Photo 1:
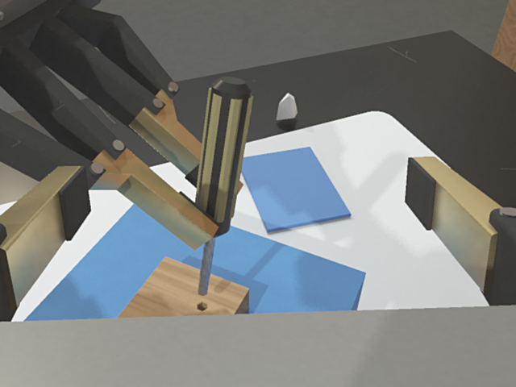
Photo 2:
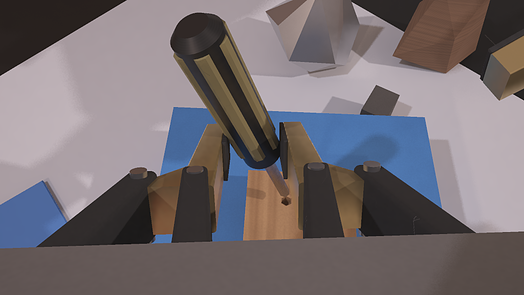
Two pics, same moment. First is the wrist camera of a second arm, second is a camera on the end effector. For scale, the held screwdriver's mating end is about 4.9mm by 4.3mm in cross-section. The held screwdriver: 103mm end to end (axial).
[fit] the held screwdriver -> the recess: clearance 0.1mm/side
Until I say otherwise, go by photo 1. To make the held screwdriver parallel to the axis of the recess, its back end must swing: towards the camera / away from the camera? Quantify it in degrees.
Towards, 14°

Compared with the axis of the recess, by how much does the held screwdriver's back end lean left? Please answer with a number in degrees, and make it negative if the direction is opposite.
-10

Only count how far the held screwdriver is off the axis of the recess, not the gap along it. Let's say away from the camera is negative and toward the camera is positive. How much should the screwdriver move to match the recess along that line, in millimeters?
+0.9 mm
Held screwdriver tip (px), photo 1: x=202, y=293
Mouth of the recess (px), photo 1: x=202, y=306
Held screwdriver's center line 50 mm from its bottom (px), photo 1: x=215, y=200
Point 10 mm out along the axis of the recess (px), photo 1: x=201, y=293
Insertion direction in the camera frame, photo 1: [-0.03, 0.75, 0.66]
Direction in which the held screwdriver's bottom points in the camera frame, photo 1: [-0.16, 0.88, 0.44]
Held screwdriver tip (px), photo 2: x=285, y=192
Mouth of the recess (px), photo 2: x=286, y=200
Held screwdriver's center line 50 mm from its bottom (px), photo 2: x=251, y=133
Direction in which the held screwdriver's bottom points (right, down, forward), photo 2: [0.29, 0.53, 0.80]
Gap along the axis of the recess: 8.6 mm
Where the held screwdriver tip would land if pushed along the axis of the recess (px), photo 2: x=284, y=200
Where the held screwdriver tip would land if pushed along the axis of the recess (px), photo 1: x=203, y=304
